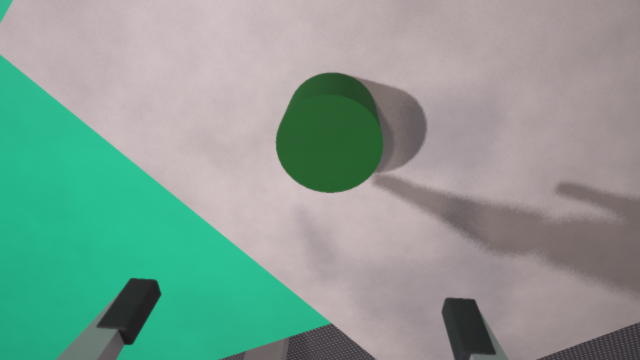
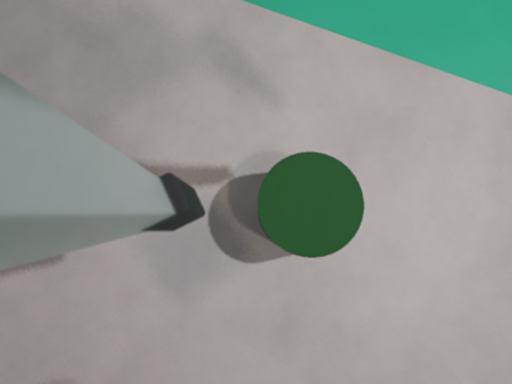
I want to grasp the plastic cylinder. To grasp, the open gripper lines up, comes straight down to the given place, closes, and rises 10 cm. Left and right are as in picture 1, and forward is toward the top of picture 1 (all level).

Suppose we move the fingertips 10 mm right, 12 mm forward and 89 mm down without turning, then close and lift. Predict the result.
It's held firmly, and lifts cleanly.

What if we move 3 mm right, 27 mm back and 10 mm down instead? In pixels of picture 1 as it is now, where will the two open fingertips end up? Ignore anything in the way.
(197, 319) and (431, 335)
